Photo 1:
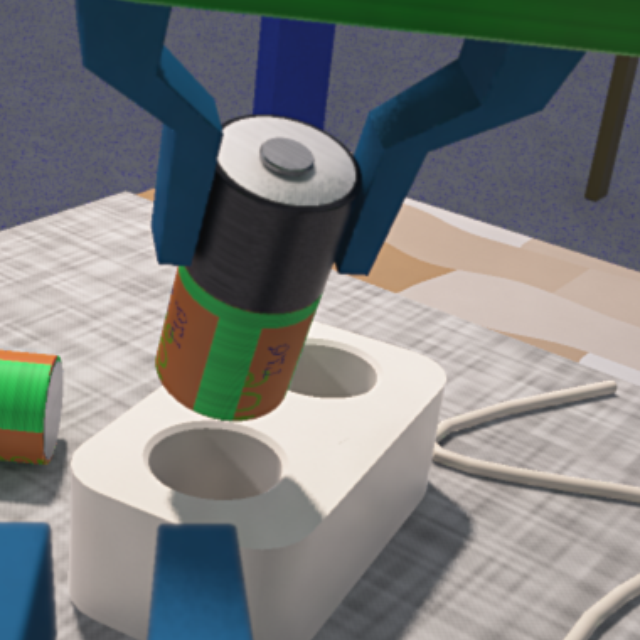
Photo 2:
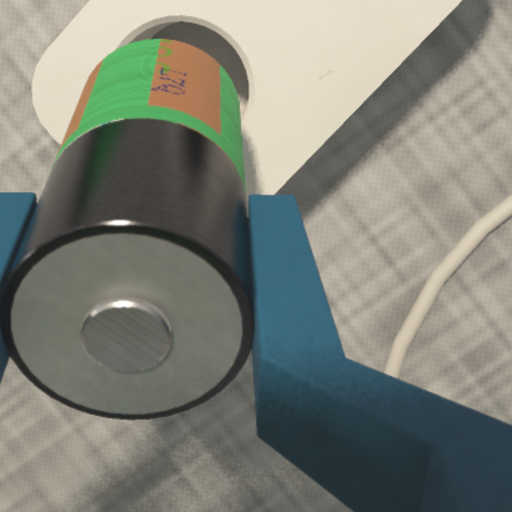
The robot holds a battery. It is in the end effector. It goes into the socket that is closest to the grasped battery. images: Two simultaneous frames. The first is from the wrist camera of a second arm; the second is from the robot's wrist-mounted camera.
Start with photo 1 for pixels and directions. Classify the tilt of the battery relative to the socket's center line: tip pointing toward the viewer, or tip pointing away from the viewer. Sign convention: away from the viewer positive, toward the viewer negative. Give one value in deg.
17
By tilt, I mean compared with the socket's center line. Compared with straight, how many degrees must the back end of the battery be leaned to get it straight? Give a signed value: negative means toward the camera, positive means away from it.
+17°
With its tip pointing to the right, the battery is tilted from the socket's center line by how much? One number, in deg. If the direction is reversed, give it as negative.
-8
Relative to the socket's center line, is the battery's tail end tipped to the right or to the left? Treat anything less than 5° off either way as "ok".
Right
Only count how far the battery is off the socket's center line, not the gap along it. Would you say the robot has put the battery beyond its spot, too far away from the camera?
No
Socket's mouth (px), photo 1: (215, 458)
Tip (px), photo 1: (222, 371)
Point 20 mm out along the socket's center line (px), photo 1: (223, 369)
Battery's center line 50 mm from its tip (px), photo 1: (285, 159)
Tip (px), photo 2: (160, 112)
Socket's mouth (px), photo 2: (178, 92)
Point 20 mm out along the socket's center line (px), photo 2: (163, 105)
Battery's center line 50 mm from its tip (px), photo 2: (126, 330)
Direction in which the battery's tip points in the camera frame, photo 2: [0.00, -0.42, 0.91]
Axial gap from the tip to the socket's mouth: 20.2 mm
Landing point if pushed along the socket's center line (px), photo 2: (176, 97)
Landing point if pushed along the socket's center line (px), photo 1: (214, 461)
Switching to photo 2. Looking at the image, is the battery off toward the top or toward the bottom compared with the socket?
It's off toward the bottom of the image.
